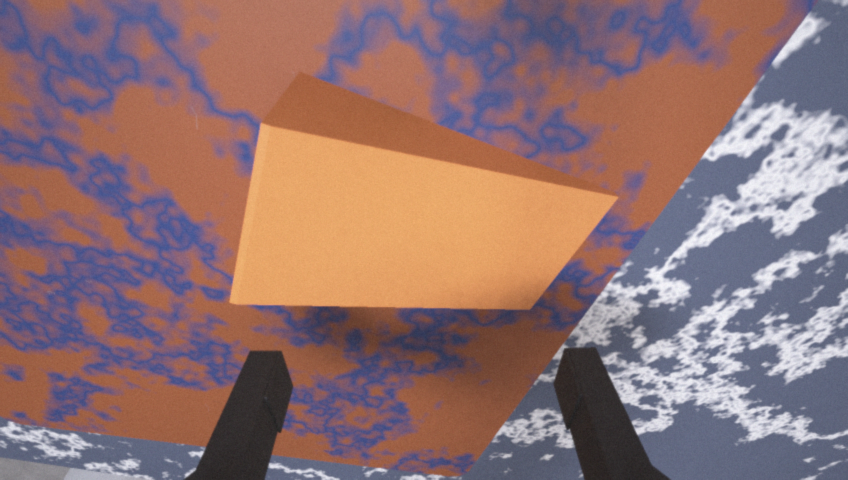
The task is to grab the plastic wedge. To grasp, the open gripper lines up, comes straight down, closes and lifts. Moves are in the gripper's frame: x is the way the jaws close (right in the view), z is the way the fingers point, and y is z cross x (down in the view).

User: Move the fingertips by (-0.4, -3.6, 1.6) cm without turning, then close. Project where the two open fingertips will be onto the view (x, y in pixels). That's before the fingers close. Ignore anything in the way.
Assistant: (263, 246) and (554, 244)

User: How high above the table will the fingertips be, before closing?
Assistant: 2.6 cm

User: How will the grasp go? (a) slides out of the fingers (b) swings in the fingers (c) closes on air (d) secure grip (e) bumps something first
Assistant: e
